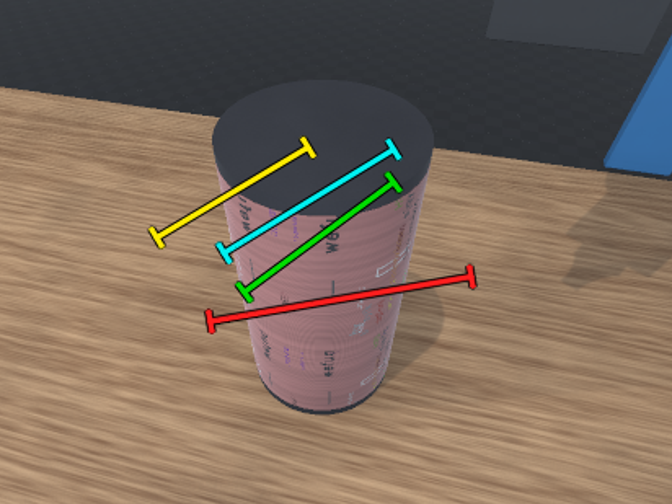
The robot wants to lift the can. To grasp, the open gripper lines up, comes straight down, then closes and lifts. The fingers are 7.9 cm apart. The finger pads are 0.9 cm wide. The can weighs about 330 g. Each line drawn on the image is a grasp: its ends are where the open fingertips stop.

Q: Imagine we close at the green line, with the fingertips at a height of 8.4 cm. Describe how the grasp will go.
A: It's held firmly, and lifts cleanly.
